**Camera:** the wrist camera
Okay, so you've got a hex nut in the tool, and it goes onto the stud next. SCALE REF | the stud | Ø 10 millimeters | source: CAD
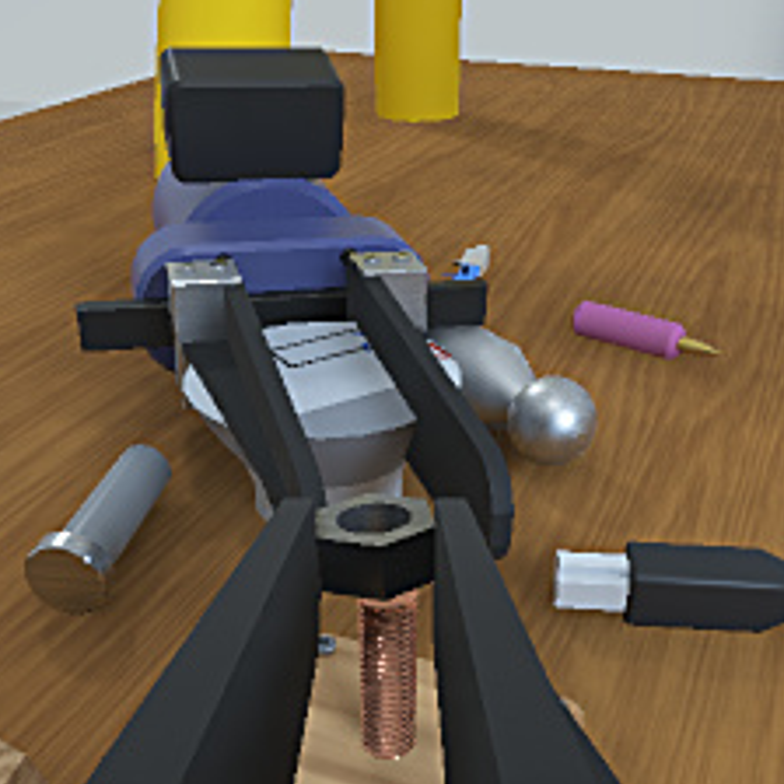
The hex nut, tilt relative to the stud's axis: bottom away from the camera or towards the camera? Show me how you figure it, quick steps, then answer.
If it were straight, the hex nut would be seen about 54° from end-on
It's seen about 63° from end-on
Its top leans 63 - 54 = 9° away from the camera, so its bottom points towards the camera
So: Towards
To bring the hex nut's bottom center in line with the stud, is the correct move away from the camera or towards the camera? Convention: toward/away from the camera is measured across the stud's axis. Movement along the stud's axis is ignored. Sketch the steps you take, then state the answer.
Bottom at (377, 572), stud at (387, 590)
Gap along the axis ≈ 13.7 mm
Pushed straight on, it lands at (378, 647)
Its miss has a component of 56.2 px towards the camera
Scale that way ≈ 3.97 px/mm
Offset = 56.2 / 3.97 = 14.2 mm
So: Away
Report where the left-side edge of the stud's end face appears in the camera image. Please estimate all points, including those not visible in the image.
(357, 591)
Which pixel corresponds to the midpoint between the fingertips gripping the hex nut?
(376, 561)
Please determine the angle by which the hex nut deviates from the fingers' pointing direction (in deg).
79°
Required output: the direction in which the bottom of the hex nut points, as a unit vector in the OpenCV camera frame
[0.05, 0.90, 0.44]
